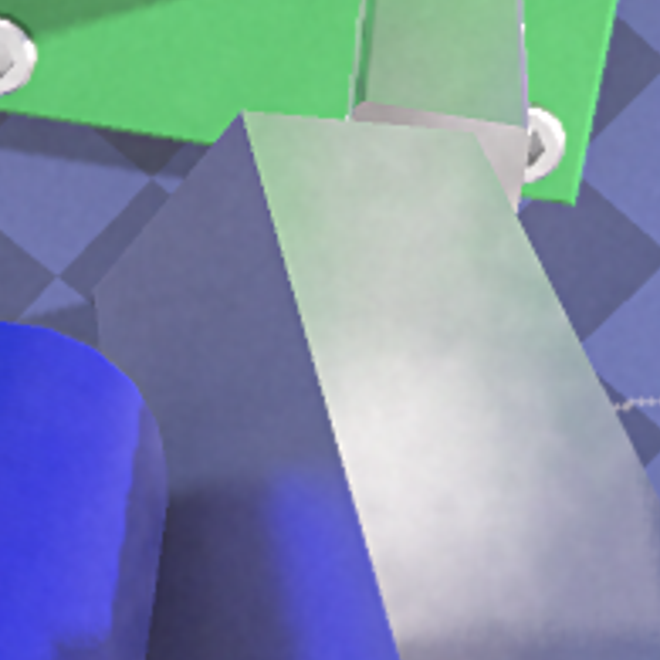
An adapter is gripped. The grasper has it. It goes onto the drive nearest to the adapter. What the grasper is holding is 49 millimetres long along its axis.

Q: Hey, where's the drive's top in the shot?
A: [429, 196]
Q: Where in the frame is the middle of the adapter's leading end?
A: [325, 304]
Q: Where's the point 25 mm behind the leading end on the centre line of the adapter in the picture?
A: [417, 598]
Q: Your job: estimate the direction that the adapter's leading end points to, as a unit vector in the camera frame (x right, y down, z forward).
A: [-0.19, -0.35, 0.92]
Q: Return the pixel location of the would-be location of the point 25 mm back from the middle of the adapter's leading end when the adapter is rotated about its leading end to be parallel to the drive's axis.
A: [290, 590]
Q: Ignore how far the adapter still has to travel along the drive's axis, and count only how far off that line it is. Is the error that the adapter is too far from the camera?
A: No
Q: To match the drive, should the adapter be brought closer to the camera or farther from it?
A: Farther
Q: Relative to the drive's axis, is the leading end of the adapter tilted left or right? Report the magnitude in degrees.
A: Left, 11 deg
